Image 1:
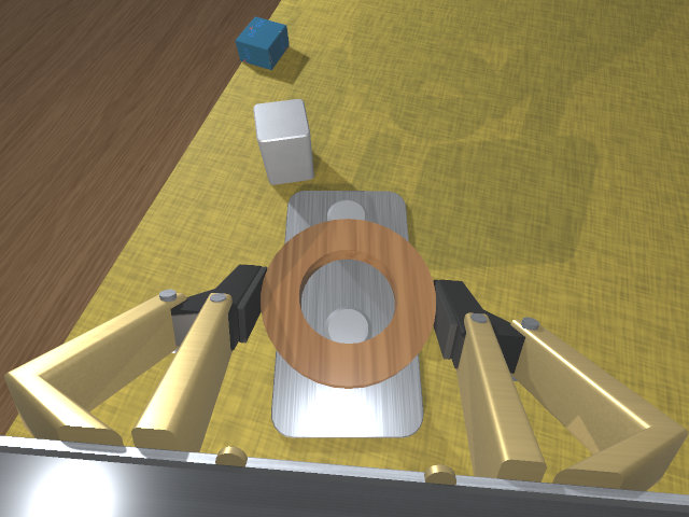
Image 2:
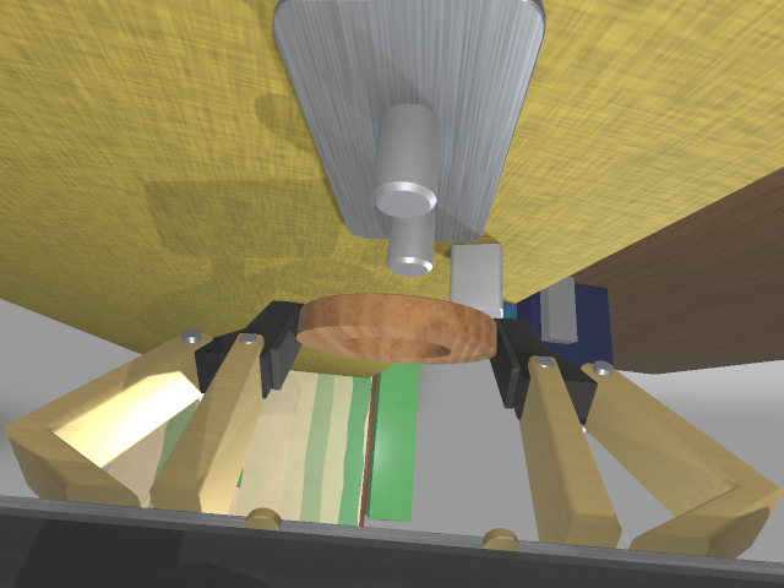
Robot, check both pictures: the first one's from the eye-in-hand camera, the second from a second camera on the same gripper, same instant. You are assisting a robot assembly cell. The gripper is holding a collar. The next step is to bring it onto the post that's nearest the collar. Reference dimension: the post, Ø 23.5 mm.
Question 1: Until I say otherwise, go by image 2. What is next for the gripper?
It's lined up and straight, so guide it straight on.
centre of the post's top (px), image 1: (348,328)
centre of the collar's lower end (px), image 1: (348,301)
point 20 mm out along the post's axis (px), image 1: (349,316)
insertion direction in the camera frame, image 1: [-0.02, 0.43, 0.90]
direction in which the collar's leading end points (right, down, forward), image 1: [-0.02, 0.43, 0.90]
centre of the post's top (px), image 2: (403,205)
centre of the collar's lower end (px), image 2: (397,322)
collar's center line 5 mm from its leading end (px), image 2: (396,337)
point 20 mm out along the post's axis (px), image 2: (399,256)
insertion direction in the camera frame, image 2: [0.08, -0.95, 0.30]
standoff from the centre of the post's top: 43.4 mm
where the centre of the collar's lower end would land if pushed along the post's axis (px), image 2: (406,203)
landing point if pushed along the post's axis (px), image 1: (345,330)
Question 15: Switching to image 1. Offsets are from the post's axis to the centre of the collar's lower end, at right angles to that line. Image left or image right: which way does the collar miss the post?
Image left
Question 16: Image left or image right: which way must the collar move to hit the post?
Image right
